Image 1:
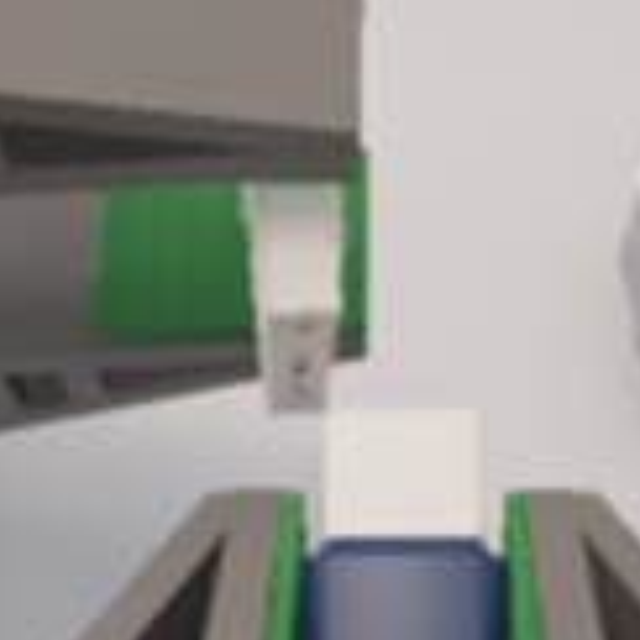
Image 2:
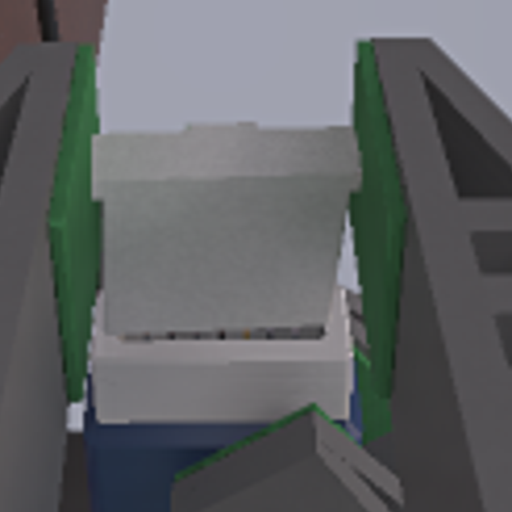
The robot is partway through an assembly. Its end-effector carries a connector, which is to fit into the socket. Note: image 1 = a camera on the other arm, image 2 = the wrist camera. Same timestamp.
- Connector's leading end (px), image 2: (215, 310)
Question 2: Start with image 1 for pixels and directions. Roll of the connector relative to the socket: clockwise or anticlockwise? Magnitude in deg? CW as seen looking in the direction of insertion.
Anticlockwise, 5.5°
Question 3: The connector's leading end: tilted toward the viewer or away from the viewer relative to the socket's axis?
Away
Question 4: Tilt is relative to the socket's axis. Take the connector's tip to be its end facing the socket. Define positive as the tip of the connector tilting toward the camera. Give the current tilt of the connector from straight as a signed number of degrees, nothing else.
-3.4
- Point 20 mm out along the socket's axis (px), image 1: (403, 237)
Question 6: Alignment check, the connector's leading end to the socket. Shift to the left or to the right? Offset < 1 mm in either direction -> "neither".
Right
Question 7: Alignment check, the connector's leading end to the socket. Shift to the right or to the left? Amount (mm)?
Right, 7.7 mm
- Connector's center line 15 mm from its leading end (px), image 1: (284, 189)
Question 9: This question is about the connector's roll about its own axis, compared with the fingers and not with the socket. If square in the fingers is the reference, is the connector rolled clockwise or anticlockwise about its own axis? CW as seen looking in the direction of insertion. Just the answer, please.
Anticlockwise
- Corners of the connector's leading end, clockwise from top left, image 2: (101, 293), (321, 283), (330, 327), (102, 337)
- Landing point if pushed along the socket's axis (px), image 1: (297, 481)
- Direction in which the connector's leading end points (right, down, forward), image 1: [0.10, 0.95, -0.29]
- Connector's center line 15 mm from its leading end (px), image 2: (223, 192)
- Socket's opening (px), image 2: (221, 320)
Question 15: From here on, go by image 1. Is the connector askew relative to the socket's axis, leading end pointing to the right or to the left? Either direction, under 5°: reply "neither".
Right
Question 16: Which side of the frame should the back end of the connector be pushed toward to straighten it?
Right
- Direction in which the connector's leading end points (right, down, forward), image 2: [-0.05, 0.79, 0.61]
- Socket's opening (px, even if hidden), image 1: (403, 479)
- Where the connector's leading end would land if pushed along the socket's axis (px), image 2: (216, 380)
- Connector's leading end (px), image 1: (300, 368)
